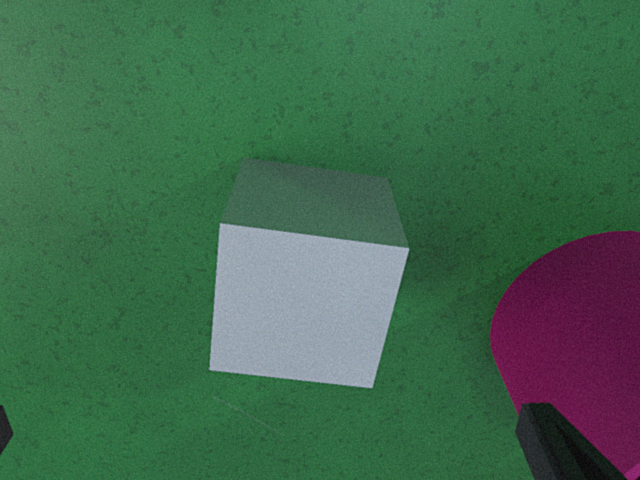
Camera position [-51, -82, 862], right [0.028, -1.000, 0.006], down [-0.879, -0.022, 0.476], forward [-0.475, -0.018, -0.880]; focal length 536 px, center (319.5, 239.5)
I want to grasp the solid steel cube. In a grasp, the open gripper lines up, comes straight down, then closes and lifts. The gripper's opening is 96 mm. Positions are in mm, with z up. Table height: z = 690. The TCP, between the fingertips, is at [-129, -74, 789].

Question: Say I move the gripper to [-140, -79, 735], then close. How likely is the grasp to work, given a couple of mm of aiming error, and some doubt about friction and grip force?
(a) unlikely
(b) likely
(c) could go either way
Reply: b

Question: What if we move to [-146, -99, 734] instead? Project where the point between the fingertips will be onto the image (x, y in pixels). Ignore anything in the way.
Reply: [364, 317]

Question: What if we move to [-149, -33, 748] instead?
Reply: [126, 352]

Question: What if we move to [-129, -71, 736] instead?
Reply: [269, 269]

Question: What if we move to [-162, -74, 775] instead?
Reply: [272, 473]
